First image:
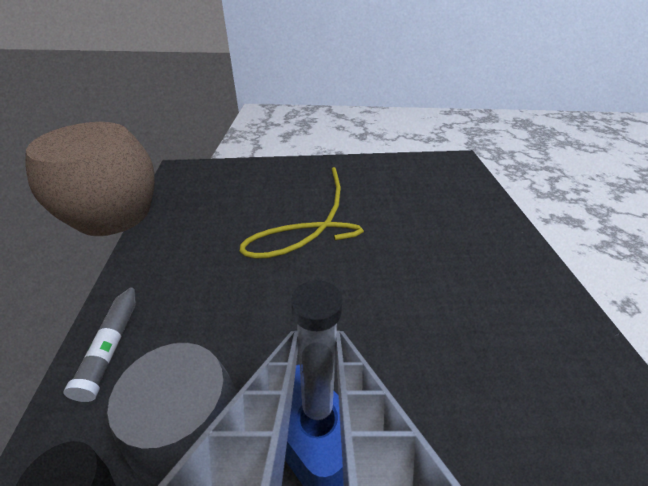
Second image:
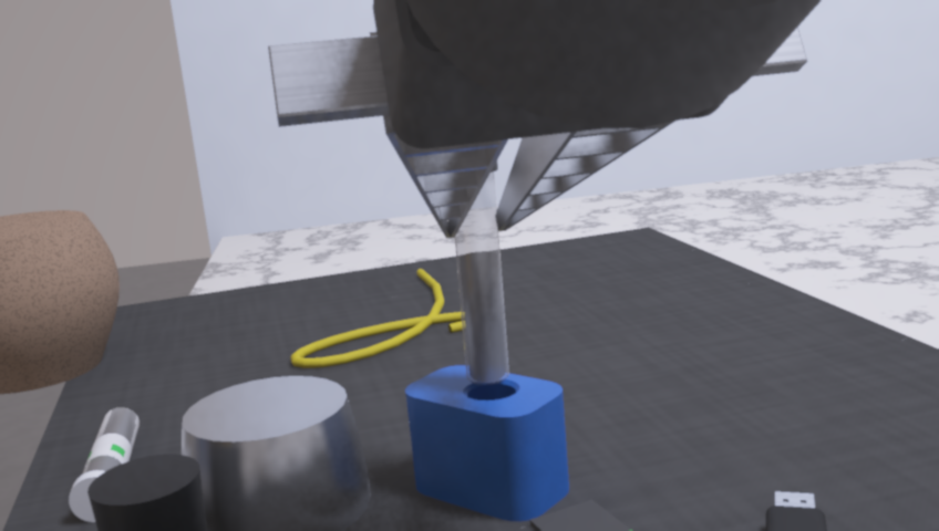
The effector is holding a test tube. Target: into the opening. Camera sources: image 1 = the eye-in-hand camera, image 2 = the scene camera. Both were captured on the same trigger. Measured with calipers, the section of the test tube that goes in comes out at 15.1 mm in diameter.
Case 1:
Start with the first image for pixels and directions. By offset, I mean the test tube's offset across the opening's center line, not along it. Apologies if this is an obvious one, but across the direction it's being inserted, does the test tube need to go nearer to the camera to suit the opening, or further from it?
nearer
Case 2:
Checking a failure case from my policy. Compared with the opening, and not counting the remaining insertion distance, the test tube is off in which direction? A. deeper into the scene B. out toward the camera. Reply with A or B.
A
